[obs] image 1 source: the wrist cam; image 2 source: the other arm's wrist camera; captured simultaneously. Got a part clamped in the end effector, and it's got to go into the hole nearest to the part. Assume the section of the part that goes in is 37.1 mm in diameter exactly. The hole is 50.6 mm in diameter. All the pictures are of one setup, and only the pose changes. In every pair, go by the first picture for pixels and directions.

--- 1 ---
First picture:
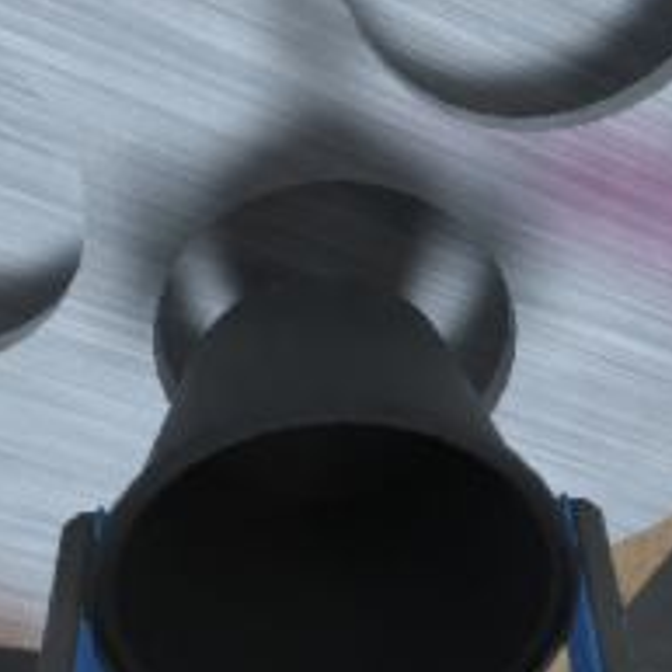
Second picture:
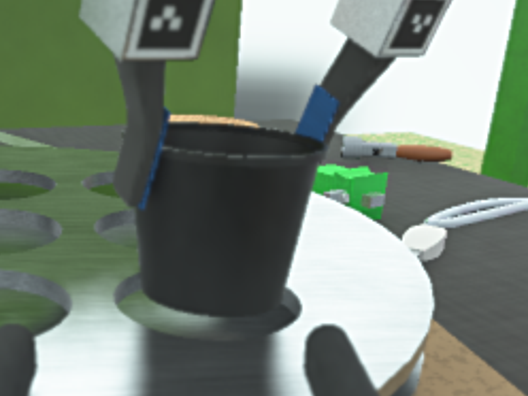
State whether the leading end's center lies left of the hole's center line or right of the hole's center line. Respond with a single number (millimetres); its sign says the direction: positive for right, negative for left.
-2
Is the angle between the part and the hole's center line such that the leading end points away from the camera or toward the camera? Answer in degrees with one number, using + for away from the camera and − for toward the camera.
0.6
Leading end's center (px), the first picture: (321, 396)

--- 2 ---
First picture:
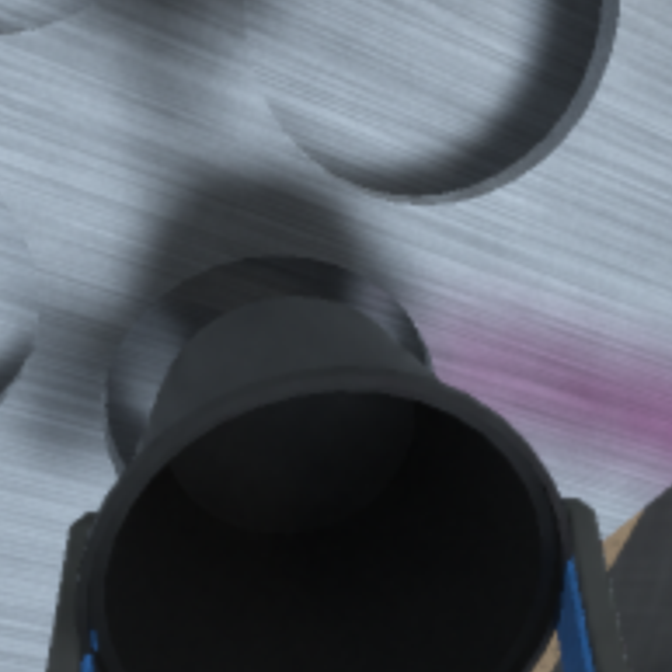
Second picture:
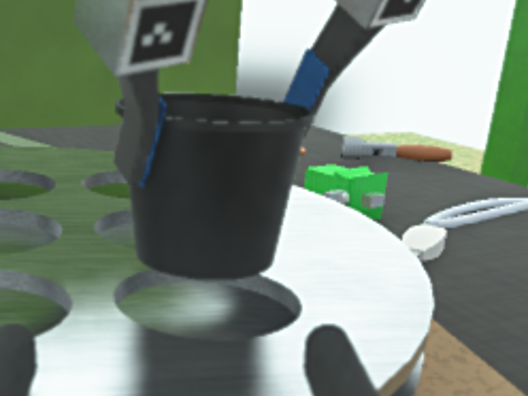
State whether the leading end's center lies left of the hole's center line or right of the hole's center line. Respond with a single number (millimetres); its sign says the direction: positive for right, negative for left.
2
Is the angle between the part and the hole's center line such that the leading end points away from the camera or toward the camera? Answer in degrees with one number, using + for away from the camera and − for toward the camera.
0.2
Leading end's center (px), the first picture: (290, 422)

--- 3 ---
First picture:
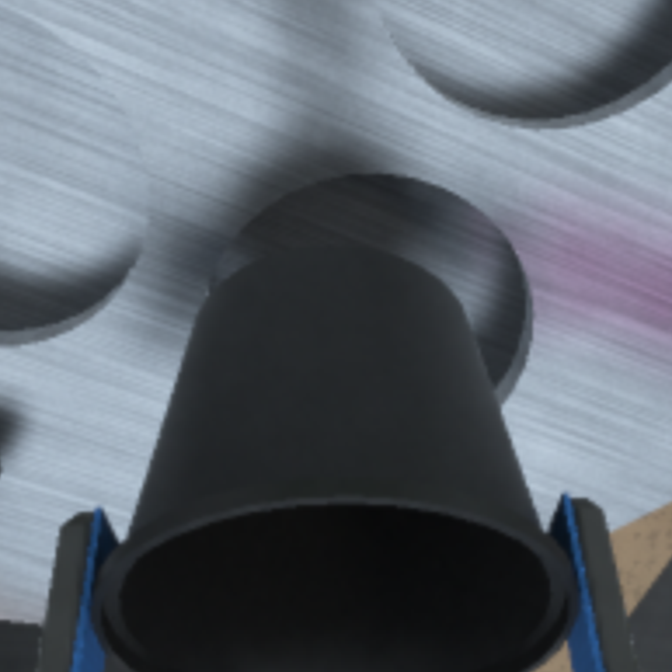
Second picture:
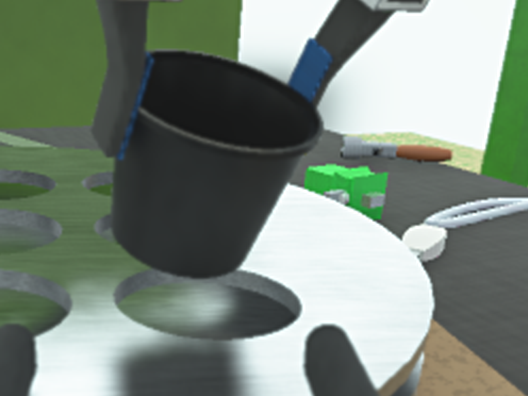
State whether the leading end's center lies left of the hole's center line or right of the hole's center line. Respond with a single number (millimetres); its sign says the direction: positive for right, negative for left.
-5
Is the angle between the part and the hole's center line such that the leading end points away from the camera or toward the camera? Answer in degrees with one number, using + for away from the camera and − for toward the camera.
-19.6
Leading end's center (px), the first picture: (332, 351)

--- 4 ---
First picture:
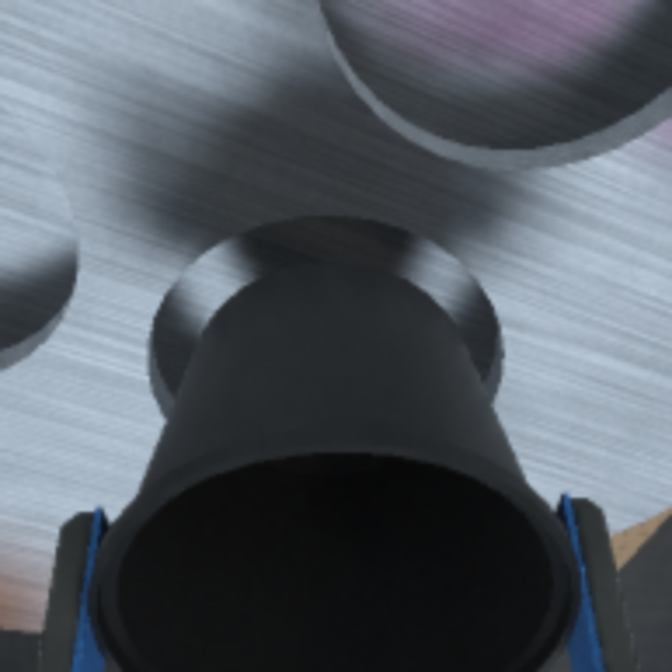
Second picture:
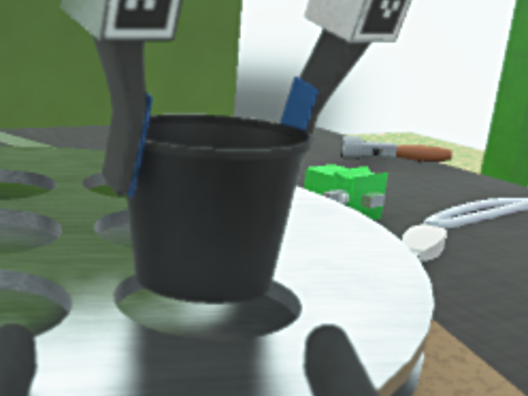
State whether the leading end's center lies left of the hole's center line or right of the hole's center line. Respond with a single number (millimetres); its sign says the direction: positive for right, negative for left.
1
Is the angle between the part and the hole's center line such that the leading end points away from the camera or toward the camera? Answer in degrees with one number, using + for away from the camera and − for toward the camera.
0.0
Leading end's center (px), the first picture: (330, 378)

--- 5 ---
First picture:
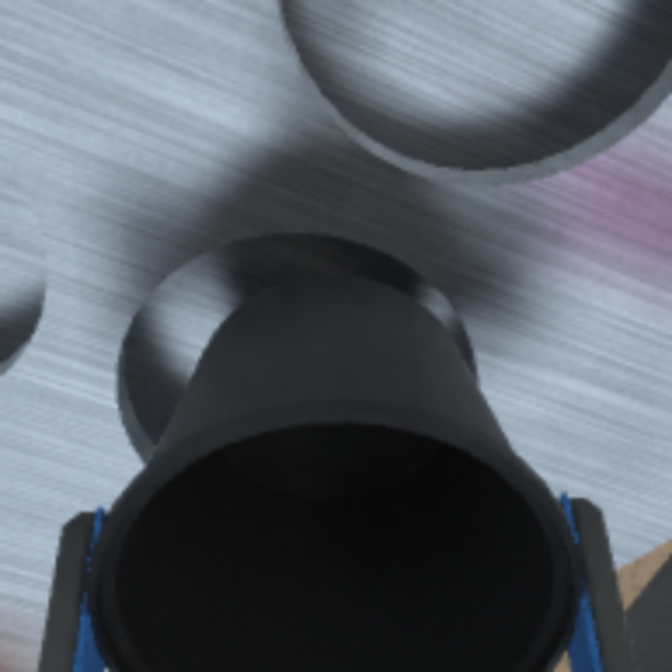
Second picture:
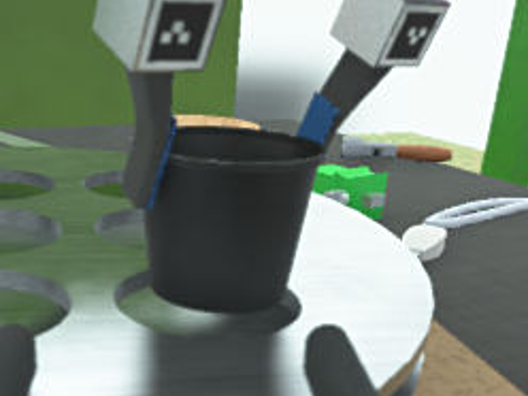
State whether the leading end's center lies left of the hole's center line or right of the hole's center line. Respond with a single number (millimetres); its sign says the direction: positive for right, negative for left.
5
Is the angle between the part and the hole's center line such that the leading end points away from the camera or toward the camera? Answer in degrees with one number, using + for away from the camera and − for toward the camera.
0.1
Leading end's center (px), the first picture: (331, 396)

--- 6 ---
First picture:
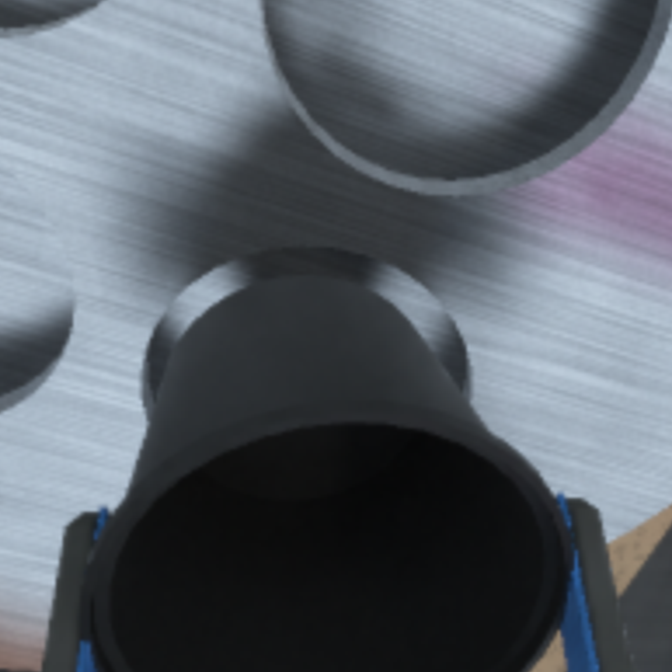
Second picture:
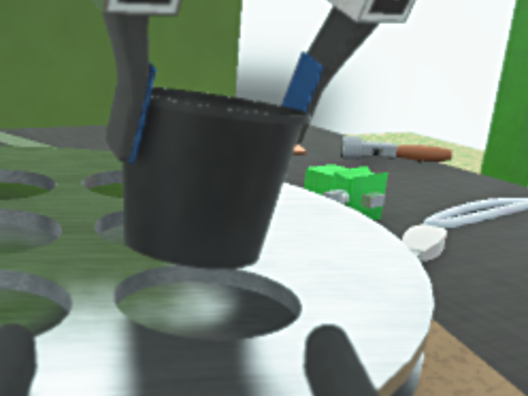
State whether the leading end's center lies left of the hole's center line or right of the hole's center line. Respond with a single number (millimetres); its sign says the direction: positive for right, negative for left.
-1
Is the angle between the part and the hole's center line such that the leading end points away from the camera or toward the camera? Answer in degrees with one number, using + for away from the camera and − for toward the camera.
0.6
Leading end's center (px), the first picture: (299, 396)
